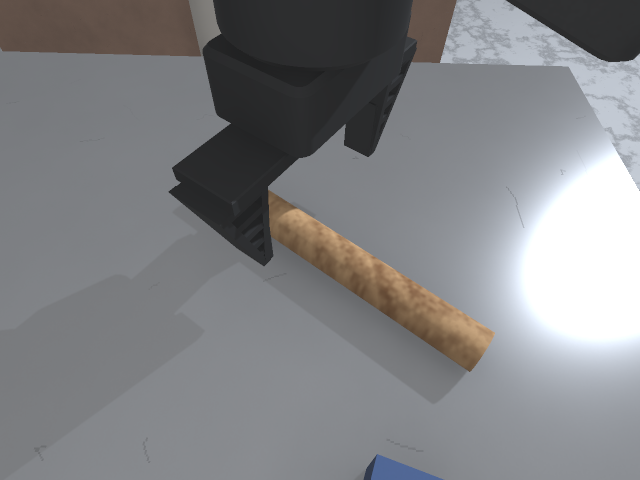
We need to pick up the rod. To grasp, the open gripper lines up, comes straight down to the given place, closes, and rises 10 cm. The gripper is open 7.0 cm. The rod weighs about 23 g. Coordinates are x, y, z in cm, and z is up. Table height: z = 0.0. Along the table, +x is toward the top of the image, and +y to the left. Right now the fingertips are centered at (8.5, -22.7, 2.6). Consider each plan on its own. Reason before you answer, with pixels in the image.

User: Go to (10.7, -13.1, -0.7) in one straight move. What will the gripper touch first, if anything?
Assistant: Path of the gripper's tip: (312, 195) to (132, 205)
Height above the table: 2.6 cm to -0.7 cm
After 8.1 cm, a finger hits the table at (99, 242).
Answer: The table

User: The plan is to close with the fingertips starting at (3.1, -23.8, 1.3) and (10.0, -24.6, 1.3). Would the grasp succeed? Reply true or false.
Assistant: Open fingertips: (339, 323) and (351, 191)
Their height above the table: 1.3 cm
Way in: clear.
The fingers overlap it by 0.5 cm from their tips.
They meet a corner or a slope.
That's too steep for friction to hold.
Answer: false
